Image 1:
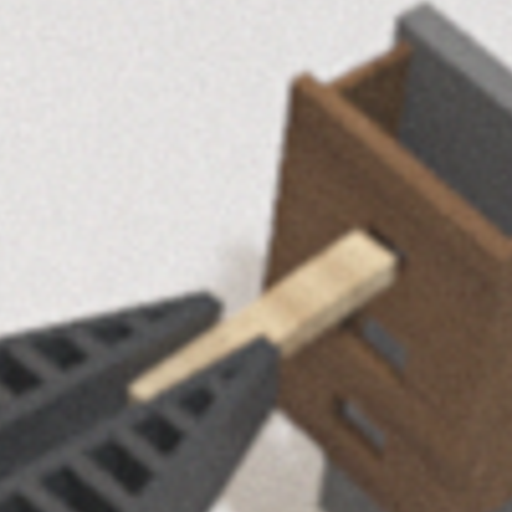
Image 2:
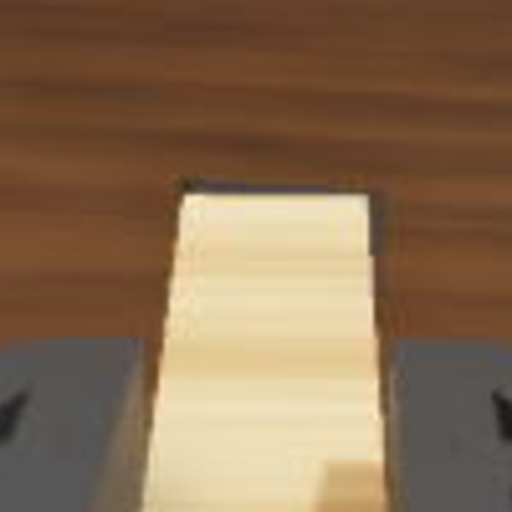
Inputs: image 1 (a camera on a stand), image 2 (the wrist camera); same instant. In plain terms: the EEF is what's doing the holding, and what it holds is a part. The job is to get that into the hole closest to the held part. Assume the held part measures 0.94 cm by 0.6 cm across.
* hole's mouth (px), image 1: [386, 253]
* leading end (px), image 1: [373, 256]
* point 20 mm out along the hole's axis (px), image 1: [305, 299]
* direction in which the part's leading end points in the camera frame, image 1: [0.75, -0.46, 0.47]
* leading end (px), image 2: [275, 251]
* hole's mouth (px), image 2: [282, 251]
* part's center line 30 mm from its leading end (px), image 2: [268, 492]
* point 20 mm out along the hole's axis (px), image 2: [245, 383]
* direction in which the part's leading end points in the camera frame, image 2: [-0.04, -0.48, 0.88]
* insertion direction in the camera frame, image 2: [0.04, -0.45, 0.89]
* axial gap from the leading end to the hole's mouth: 3.3 mm
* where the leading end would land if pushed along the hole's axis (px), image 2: [281, 232]
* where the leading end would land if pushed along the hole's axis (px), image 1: [387, 248]

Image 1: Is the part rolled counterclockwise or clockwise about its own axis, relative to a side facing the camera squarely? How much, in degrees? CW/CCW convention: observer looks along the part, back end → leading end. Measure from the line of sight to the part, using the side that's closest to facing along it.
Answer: Unclear from this view: probably between 8 degrees counterclockwise and 52 degrees counterclockwise. I'd look again from closer, or from another side.

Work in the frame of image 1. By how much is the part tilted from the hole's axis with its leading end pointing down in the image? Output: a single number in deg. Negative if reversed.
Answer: -5

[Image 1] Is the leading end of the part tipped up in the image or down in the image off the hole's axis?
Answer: up

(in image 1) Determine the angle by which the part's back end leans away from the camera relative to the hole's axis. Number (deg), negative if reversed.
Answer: -1

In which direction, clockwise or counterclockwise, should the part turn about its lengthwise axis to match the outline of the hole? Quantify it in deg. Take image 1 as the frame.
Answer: clockwise, 2 degrees

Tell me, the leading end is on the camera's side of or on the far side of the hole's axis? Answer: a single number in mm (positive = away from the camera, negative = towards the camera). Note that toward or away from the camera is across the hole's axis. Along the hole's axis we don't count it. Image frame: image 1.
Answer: -0.9

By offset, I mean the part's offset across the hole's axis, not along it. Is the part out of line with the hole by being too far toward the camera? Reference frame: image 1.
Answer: Yes

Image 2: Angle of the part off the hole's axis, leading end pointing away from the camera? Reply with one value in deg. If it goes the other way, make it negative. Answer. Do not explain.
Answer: -1

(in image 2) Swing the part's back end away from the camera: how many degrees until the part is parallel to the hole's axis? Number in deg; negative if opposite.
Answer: -1
